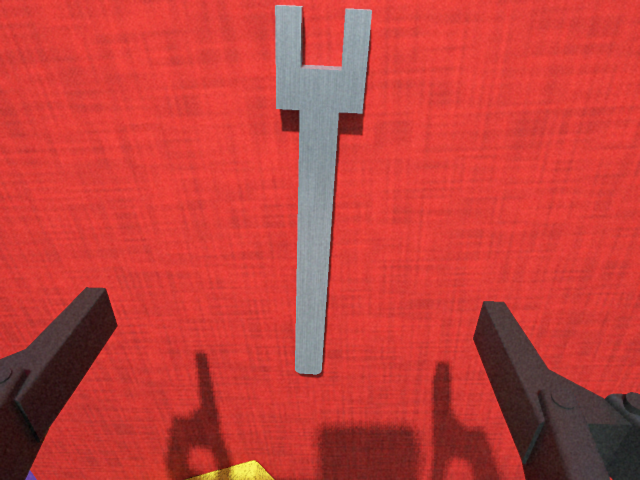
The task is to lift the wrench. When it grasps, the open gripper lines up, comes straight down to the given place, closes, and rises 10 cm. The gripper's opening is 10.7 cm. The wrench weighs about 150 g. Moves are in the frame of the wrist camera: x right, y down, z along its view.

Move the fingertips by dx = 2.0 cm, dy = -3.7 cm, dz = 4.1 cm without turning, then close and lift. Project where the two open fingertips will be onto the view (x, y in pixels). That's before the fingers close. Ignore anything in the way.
[215, 198] and [488, 206]

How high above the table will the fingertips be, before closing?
0.5 cm

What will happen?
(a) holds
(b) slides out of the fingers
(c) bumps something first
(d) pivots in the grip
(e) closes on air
a

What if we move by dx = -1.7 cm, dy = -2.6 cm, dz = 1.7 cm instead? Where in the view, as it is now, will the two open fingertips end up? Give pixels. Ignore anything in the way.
[87, 222] and [406, 232]

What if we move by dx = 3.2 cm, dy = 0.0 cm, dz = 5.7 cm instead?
[252, 286] and [501, 294]

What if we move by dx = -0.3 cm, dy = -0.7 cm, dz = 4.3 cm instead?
[160, 271] and [429, 280]
